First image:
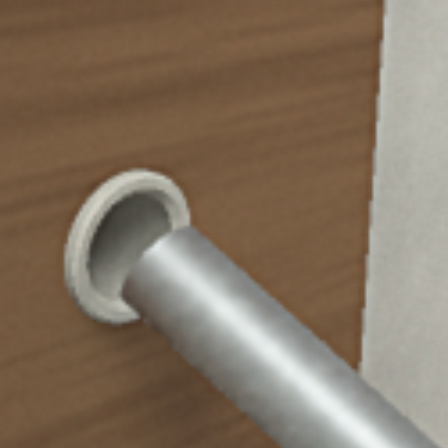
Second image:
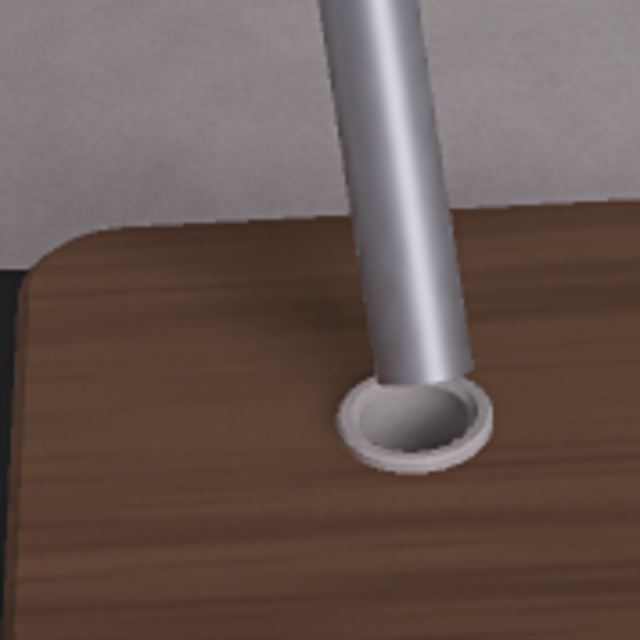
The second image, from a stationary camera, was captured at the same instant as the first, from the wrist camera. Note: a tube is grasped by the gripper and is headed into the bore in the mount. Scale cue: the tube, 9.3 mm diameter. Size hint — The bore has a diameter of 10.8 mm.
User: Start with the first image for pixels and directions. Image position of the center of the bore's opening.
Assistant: (136, 249)
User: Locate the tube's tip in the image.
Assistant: (159, 264)
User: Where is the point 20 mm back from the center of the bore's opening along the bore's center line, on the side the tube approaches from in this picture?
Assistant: (294, 301)
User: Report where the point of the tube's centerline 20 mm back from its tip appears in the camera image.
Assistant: (310, 401)
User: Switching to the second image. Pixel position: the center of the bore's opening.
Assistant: (414, 412)
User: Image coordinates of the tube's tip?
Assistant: (424, 375)
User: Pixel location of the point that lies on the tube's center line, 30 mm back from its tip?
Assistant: (377, 64)
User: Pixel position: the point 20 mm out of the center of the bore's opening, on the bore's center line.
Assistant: (405, 243)
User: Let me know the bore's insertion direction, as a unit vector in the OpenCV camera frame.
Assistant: [0.06, 0.77, 0.64]
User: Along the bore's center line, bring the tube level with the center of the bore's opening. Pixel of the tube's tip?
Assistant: (426, 410)
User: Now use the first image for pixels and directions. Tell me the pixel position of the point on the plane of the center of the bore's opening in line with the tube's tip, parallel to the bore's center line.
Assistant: (127, 253)
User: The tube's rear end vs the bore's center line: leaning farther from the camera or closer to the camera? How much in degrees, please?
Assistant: Farther, 18 degrees
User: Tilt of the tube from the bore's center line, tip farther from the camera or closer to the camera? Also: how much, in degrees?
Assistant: Closer, 18 degrees
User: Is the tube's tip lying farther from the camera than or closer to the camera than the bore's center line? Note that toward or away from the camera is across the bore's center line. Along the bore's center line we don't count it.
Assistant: Closer
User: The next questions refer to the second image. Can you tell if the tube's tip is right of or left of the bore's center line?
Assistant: Right
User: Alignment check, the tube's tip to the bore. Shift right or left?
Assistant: Left
